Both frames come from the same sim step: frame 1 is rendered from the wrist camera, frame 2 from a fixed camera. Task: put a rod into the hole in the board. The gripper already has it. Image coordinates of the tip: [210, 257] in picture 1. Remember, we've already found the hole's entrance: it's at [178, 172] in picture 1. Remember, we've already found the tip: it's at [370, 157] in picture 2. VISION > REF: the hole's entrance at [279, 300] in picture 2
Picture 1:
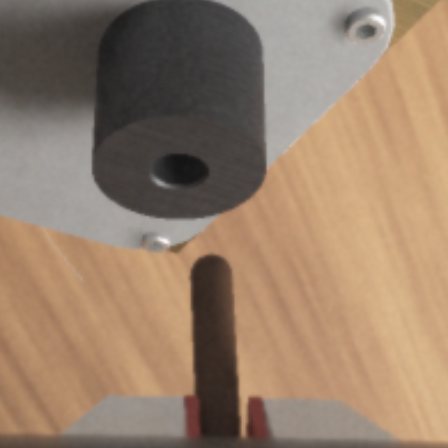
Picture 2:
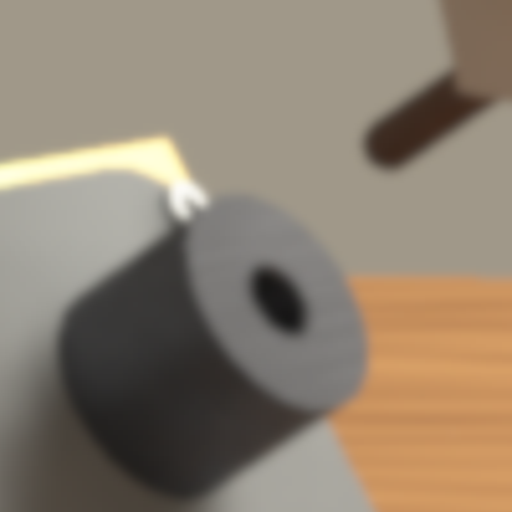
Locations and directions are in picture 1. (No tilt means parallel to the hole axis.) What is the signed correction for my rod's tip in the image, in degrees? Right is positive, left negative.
2°
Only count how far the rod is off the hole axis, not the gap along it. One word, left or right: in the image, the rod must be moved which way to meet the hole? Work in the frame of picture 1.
left
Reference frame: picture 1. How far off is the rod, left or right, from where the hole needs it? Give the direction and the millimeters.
3.3 mm right
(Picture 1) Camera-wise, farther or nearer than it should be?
Nearer
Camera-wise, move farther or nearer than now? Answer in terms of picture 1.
Farther
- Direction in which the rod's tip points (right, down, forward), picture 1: [-0.02, -0.93, 0.37]
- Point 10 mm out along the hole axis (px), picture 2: [367, 239]
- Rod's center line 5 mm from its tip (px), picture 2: [416, 125]
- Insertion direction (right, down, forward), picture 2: [-0.63, 0.53, 0.57]
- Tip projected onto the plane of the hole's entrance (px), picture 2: [255, 239]
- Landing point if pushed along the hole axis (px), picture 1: [210, 147]
